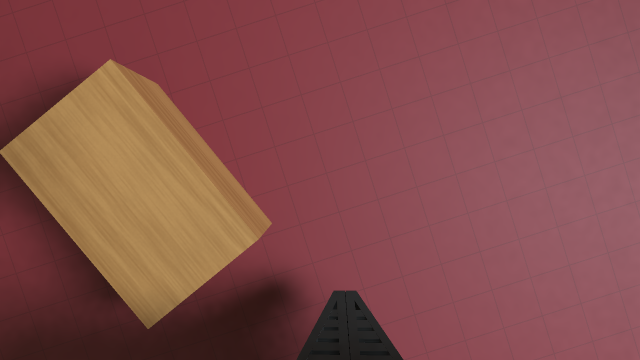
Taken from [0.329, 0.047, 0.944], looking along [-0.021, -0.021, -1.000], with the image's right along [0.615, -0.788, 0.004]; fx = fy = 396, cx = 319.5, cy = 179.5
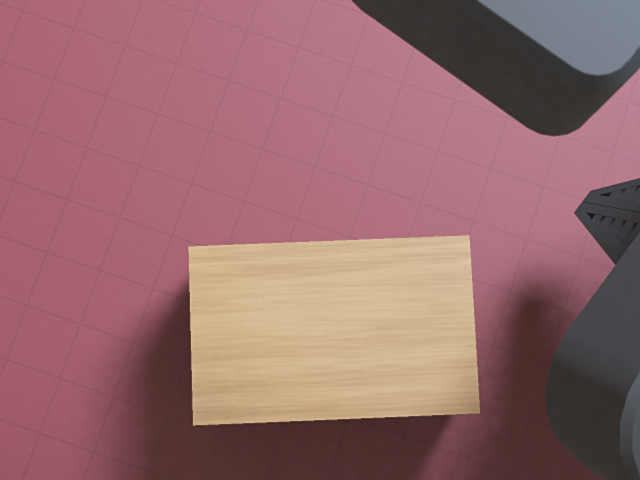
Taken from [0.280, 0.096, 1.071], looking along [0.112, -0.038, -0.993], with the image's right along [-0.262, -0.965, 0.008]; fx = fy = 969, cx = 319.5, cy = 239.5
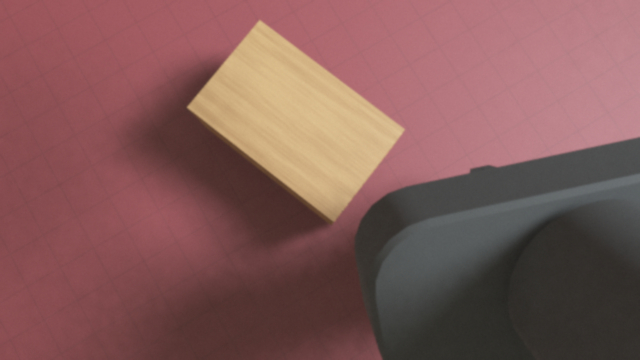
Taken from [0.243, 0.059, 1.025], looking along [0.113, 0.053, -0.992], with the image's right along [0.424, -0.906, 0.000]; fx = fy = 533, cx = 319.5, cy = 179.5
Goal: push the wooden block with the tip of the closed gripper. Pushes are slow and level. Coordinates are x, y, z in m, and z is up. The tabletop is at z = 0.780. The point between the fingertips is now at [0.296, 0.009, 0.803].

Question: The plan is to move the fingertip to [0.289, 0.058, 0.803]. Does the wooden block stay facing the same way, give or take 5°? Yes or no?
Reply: Yes
